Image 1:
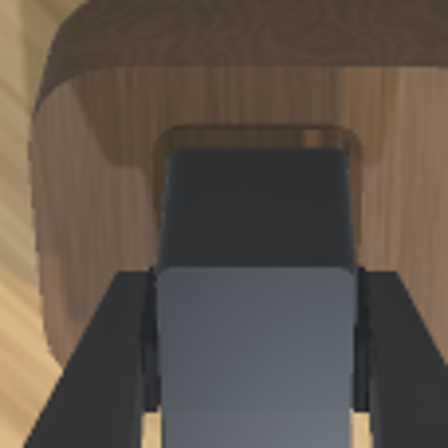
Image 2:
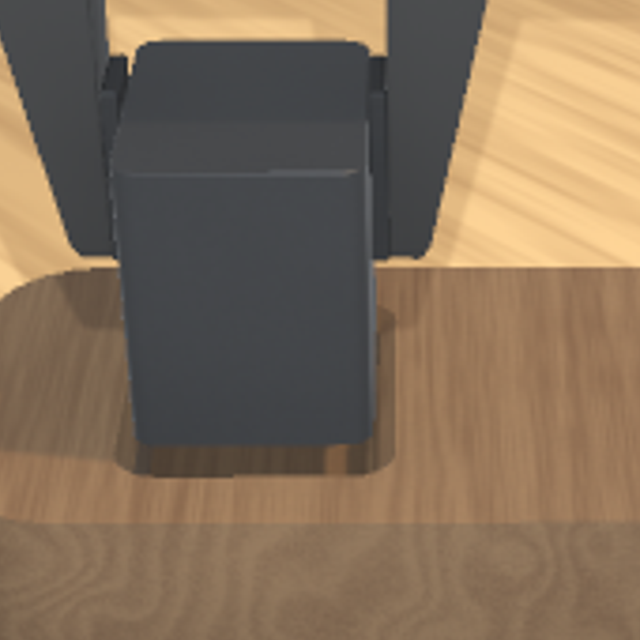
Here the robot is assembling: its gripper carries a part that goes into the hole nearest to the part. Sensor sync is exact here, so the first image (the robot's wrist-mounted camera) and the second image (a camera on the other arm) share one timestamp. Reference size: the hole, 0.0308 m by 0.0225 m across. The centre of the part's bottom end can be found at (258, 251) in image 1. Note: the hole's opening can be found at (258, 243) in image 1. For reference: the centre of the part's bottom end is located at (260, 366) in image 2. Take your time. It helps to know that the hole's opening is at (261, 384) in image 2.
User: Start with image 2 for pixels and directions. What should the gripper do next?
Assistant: It's lined up and straight, so push it straight in.
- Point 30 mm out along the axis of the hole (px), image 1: (257, 388)
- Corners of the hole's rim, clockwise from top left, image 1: (165, 136), (350, 136), (343, 342), (172, 342)
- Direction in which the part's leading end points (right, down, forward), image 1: [0.00, -0.57, 0.82]
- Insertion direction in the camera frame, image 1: [0.00, -0.58, 0.82]
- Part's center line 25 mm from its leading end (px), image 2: (246, 119)
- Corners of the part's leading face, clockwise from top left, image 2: (158, 295), (376, 294), (373, 445), (131, 447)
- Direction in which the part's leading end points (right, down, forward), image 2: [-0.02, 0.80, 0.60]
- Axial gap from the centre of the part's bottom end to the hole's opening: 1.9 mm
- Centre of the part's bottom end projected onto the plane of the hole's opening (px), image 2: (261, 384)
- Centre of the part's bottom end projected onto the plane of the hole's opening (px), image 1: (258, 243)
